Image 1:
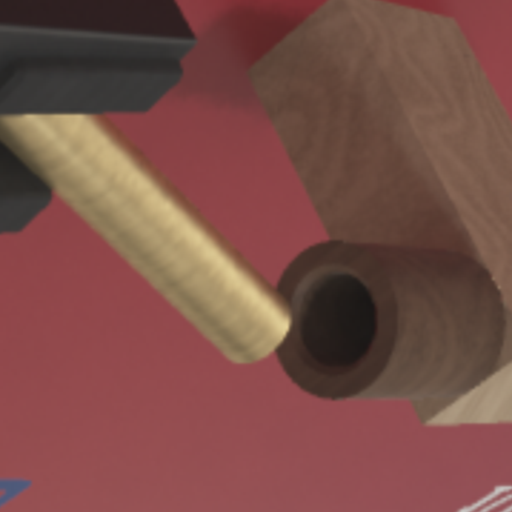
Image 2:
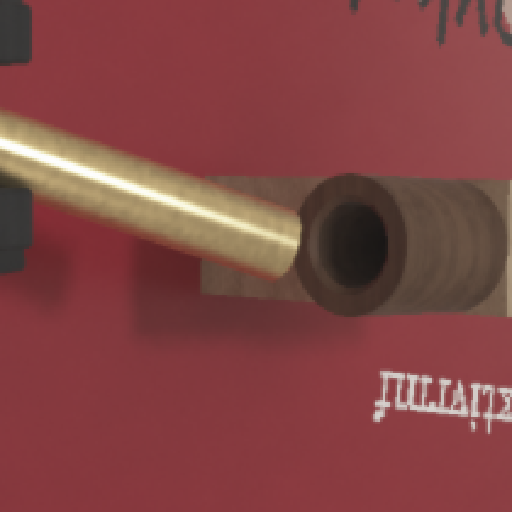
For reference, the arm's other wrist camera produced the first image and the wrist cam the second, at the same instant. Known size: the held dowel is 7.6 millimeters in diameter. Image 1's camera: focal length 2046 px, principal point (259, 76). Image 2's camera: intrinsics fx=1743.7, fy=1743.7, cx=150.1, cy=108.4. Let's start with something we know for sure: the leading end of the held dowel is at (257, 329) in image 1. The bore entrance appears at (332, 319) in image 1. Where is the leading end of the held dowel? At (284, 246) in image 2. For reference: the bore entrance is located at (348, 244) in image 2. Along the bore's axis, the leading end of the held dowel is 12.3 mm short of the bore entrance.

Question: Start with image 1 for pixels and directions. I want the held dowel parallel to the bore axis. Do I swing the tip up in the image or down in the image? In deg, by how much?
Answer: 30 degrees up
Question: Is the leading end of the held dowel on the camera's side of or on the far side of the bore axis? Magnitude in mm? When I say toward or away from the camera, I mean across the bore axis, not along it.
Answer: 0 mm
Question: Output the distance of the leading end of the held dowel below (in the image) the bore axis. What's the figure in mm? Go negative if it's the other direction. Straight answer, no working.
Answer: +1
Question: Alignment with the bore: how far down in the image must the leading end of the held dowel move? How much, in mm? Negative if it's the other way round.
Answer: -1
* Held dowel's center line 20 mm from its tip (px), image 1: (136, 209)
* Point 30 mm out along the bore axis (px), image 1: (125, 312)
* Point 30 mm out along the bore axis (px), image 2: (156, 243)
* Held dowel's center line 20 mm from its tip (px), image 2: (107, 186)
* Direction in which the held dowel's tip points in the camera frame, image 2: [0.89, 0.32, 0.33]
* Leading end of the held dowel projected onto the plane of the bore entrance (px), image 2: (357, 247)
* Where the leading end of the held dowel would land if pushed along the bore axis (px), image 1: (336, 331)
